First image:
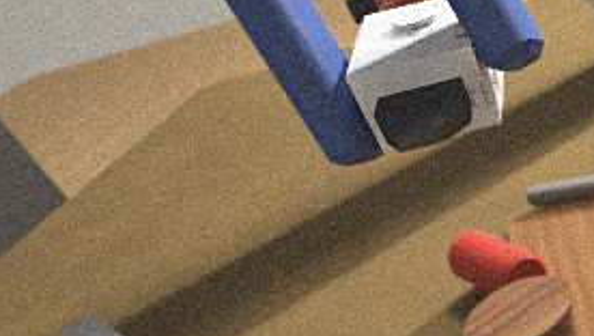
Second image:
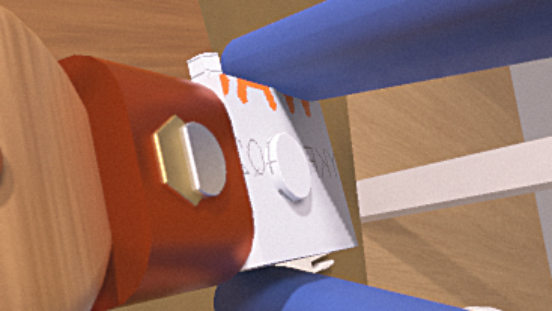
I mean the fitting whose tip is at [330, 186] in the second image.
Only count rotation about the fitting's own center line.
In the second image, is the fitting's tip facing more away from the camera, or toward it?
Away

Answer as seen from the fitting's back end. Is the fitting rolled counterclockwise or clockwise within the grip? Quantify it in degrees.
Counterclockwise, 17°

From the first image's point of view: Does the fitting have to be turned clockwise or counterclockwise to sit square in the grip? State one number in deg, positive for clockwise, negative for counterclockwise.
-17
